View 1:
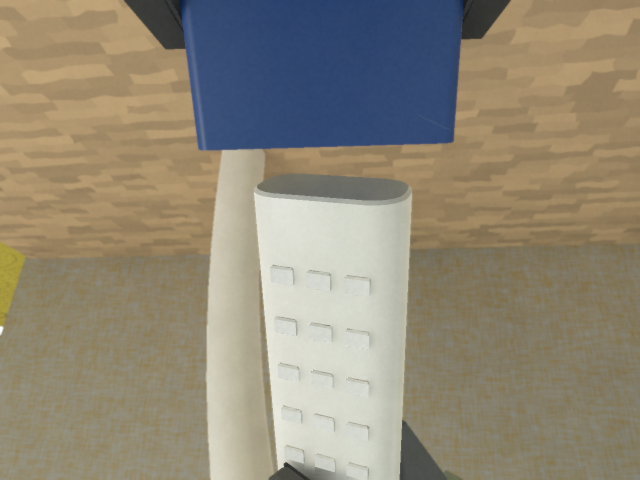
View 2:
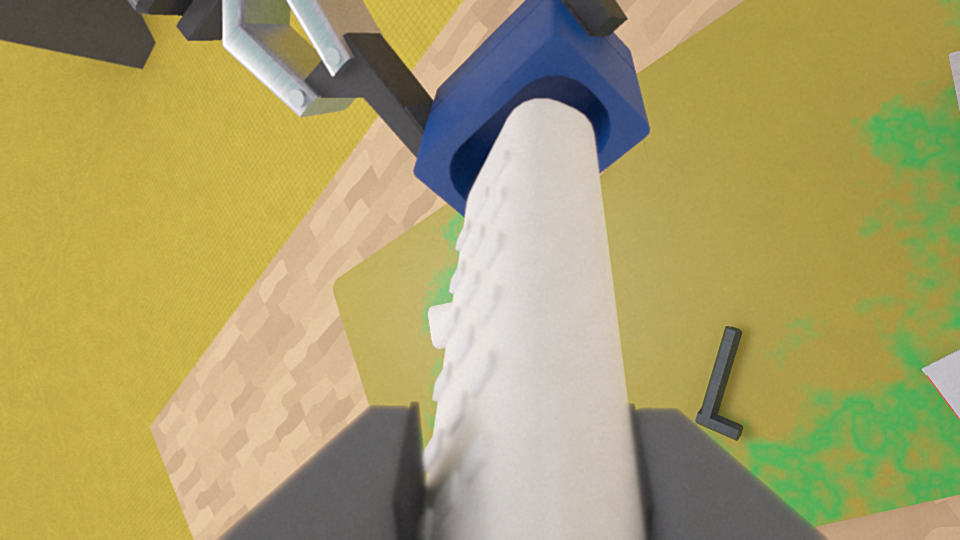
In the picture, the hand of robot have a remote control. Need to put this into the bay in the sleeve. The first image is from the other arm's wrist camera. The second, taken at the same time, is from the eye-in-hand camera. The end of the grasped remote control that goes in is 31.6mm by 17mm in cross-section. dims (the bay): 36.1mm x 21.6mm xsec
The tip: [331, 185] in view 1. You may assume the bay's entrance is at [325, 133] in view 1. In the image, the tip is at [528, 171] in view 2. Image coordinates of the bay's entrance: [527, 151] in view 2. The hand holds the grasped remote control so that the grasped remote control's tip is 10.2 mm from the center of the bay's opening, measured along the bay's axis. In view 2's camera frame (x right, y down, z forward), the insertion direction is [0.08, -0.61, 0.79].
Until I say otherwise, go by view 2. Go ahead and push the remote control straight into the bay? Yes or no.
No. Roll the remote control 20.1 degrees clockwise, as seen from its rear end. Then guide it straight in.

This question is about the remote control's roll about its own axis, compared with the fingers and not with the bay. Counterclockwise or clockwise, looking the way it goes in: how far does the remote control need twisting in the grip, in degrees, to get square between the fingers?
counterclockwise, 25.7 degrees

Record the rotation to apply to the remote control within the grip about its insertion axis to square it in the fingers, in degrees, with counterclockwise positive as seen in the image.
+25.7°
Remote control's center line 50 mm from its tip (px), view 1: [336, 387]
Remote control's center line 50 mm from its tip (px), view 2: [523, 351]
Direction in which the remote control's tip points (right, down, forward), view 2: [0.07, -0.62, 0.79]
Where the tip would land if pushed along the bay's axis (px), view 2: [529, 147]
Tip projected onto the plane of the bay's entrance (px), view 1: [330, 133]
